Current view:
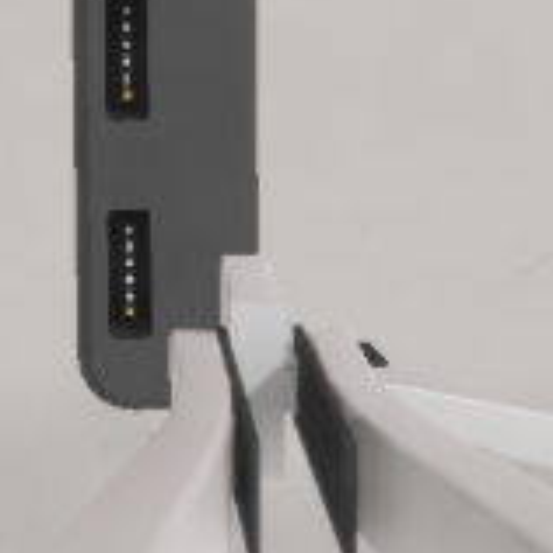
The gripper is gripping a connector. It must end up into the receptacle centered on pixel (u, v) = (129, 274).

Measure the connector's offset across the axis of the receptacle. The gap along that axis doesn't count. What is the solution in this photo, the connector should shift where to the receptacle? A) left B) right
A

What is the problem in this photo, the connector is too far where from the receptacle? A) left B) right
B
